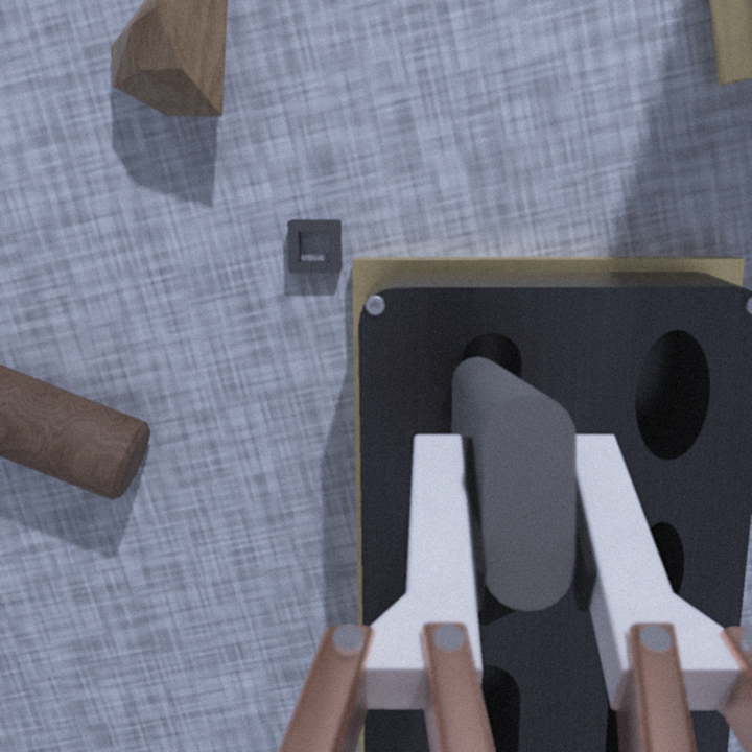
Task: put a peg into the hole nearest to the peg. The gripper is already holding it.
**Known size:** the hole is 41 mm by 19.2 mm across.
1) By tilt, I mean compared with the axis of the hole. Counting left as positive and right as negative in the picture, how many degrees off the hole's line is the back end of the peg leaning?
-3°
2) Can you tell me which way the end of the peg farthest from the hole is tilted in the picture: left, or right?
Right
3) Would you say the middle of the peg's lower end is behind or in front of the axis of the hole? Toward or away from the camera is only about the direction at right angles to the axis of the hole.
behind
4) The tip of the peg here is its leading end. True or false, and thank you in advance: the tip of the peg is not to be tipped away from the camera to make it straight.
True
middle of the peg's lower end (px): (477, 417)
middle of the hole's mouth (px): (490, 395)
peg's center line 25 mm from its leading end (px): (483, 428)
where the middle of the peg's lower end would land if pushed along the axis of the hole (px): (475, 408)
